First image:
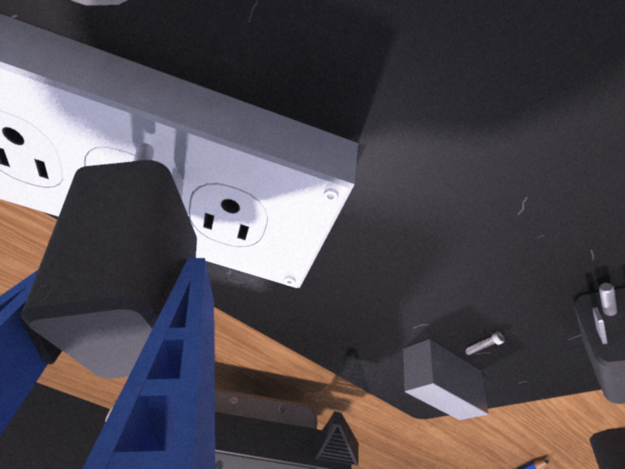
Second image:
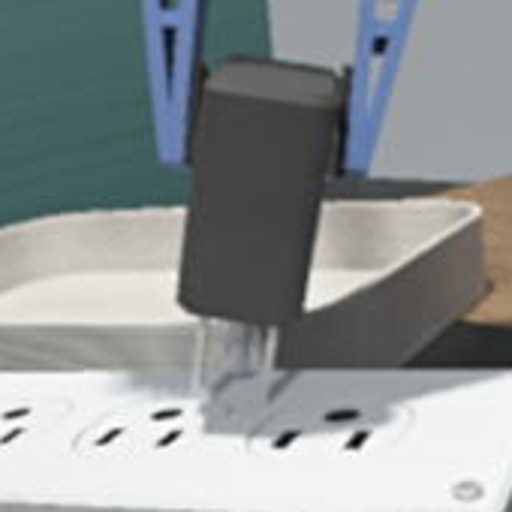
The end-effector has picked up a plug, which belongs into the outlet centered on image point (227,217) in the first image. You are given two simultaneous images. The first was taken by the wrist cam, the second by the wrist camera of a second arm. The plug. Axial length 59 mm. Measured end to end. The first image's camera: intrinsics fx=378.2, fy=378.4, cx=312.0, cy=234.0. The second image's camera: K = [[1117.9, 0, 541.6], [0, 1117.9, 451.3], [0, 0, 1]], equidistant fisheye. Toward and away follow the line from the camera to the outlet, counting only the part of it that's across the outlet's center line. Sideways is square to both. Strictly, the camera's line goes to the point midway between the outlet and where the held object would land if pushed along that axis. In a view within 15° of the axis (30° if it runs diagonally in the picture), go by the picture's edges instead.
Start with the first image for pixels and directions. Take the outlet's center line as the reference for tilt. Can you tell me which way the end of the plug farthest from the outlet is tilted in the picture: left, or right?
Right
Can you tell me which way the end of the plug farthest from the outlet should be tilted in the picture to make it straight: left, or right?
Left
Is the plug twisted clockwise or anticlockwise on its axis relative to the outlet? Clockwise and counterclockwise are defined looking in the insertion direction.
anticlockwise
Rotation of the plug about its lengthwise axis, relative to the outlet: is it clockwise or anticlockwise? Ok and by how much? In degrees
anticlockwise, 19°
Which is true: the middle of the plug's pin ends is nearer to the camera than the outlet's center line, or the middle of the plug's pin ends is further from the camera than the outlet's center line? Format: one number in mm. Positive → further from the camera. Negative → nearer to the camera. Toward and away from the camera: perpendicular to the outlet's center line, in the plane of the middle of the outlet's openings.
-8.8
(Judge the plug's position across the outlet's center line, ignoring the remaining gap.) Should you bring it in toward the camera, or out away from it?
Out away from it
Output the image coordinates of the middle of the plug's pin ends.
(152, 163)
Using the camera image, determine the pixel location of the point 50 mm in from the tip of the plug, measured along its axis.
(123, 310)
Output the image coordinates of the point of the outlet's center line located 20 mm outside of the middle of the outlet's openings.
(209, 261)
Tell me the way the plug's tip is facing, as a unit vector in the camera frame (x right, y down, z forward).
[-0.13, -0.77, 0.62]
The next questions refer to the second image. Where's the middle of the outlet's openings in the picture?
(331, 428)
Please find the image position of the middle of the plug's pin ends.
(232, 382)
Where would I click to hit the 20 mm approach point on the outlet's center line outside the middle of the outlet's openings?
(317, 315)
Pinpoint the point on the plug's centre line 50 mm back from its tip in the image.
(270, 122)
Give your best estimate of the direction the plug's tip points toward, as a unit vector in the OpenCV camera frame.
[-0.23, 0.88, 0.43]
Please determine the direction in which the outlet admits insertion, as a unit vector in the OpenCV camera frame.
[0.05, 0.92, 0.40]
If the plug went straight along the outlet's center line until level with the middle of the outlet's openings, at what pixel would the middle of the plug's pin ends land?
(234, 395)
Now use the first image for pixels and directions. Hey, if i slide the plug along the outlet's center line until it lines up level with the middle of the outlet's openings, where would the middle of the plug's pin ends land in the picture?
(156, 158)
